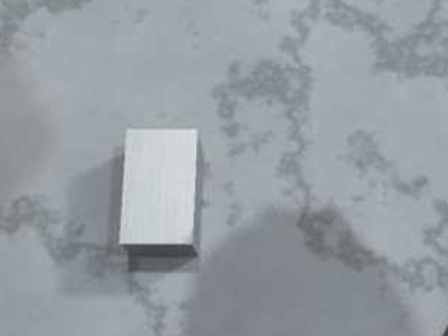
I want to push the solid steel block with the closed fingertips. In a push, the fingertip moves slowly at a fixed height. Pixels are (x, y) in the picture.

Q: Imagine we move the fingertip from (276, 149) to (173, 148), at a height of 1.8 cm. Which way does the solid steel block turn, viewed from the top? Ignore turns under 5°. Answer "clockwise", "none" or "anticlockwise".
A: anticlockwise
